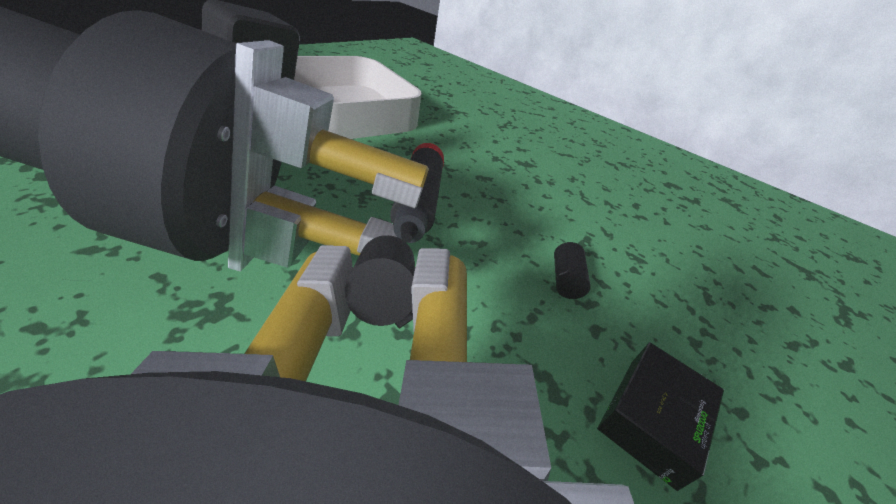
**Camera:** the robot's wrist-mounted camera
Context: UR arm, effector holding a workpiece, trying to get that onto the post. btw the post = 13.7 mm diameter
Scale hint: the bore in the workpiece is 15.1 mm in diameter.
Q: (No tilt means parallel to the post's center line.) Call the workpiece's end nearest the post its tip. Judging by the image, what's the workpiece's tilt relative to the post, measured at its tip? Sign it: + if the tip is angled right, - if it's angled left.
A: -2°

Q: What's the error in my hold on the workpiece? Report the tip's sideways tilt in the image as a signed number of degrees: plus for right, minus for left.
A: -2°

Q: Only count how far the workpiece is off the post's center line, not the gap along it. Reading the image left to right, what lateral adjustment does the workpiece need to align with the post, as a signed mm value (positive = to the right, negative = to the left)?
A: +4.2 mm

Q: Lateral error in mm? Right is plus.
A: -4.2 mm

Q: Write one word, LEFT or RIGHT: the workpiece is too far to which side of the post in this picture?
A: LEFT

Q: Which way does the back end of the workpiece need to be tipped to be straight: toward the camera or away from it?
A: The back end needs to be tipped away from the camera.
